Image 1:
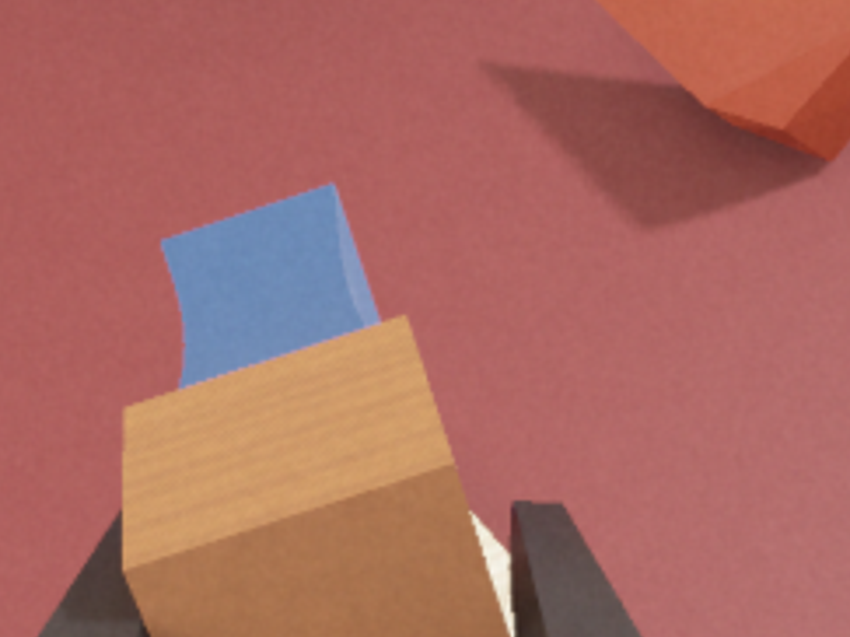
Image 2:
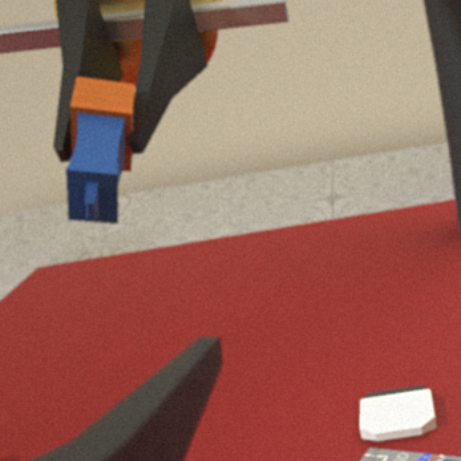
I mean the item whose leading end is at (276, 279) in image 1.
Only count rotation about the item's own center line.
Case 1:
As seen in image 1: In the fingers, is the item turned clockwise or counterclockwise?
Counterclockwise
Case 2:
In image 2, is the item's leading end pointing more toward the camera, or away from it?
Toward
